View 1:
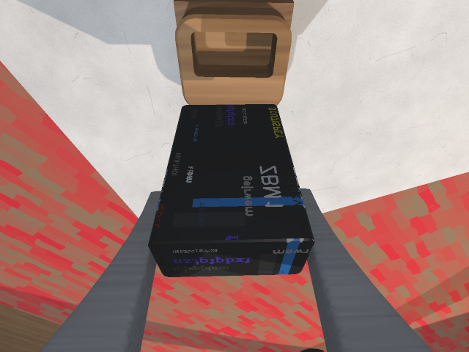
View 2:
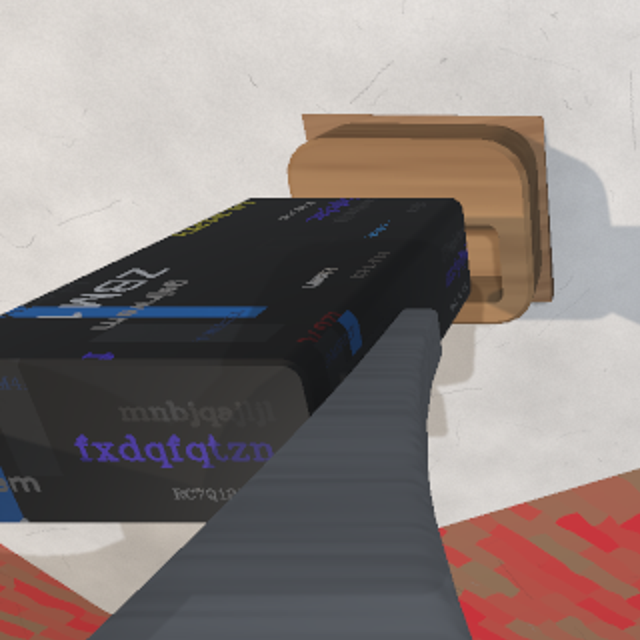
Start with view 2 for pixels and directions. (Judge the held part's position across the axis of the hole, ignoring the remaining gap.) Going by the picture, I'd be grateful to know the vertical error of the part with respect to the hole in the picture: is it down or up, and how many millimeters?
Up, 20.5 mm
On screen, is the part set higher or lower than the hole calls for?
higher
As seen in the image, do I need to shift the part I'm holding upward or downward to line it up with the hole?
downward
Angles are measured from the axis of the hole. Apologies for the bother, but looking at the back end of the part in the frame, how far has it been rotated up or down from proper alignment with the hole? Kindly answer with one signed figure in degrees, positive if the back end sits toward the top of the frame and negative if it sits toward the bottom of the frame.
+2°
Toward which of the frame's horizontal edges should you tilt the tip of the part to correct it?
Toward the top edge
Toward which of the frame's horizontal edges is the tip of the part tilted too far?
Toward the bottom edge
